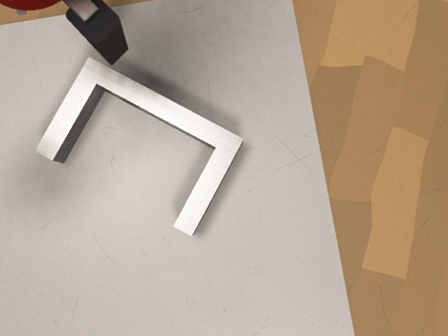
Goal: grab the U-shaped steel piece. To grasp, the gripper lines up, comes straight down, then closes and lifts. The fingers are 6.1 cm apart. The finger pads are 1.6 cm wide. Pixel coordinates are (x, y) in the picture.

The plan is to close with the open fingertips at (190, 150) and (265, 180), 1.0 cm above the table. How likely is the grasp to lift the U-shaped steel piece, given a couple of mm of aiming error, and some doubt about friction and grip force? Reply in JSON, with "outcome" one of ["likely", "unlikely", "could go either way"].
{"outcome": "could go either way"}
